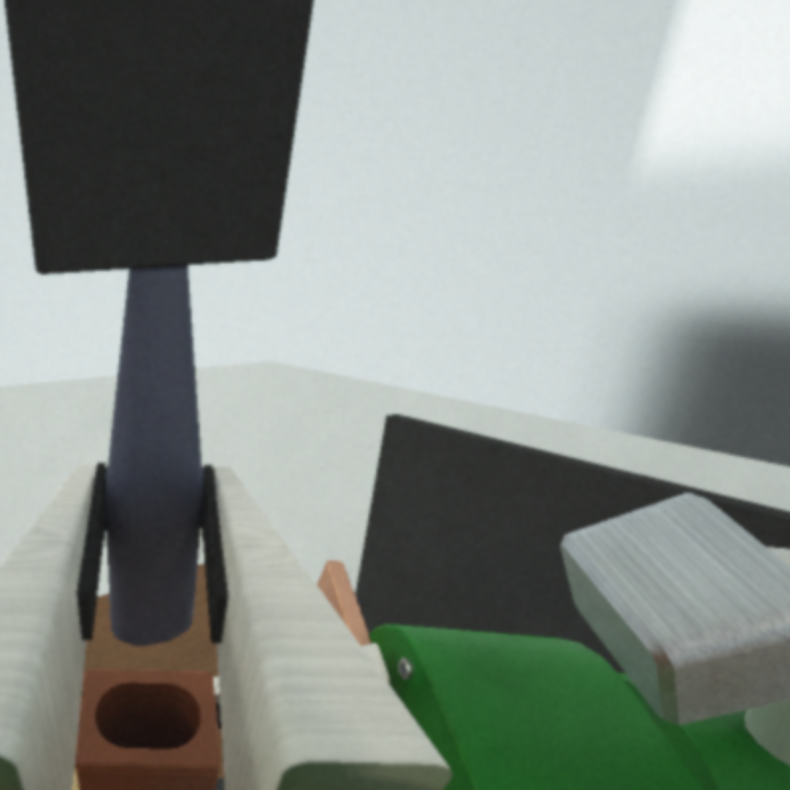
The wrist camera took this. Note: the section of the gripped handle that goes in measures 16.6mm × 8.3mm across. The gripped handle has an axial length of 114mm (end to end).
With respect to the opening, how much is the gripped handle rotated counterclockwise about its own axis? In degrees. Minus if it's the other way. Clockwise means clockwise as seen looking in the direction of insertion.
14
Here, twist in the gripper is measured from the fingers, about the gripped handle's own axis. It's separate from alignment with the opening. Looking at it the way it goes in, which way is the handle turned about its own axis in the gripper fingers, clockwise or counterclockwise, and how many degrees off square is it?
14° counterclockwise
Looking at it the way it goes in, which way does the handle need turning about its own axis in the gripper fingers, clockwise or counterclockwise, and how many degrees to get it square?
14° clockwise
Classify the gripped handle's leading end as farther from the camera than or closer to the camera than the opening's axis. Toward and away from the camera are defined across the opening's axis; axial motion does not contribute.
Farther
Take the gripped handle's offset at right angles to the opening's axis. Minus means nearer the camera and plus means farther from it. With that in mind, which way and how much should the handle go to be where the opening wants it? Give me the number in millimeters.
-3.9 mm
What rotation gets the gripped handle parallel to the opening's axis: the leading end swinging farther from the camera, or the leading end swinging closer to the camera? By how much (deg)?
0°
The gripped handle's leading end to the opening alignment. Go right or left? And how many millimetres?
Left, 0.5 mm
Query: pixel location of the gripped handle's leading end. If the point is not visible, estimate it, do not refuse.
(151, 634)
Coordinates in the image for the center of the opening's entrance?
(148, 714)
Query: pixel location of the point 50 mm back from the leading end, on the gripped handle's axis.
(155, 427)
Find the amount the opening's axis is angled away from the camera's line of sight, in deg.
29°
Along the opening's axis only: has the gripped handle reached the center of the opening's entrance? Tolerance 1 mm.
No
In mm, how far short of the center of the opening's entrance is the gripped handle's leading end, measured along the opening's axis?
23.9 mm
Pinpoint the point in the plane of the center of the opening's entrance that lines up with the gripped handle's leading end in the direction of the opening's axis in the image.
(150, 698)
